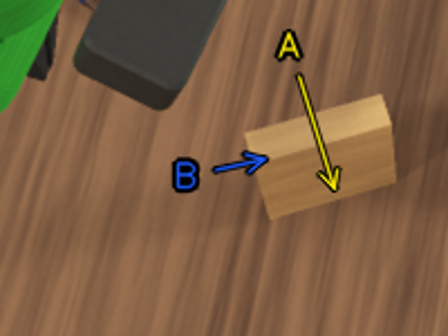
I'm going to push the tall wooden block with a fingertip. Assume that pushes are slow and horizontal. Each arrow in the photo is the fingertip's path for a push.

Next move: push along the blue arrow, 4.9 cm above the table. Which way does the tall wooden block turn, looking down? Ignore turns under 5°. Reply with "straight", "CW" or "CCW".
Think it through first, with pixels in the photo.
The push goes from (215, 170) to (264, 159).
In the photo, it goes mostly right.
The center of mass is at (323, 158). Projected to the push's height, it's at (321, 146).
The push's line passes through the center of mass.
Pushing right, through the center of mass, slides it with almost no turn.
Answer: straight
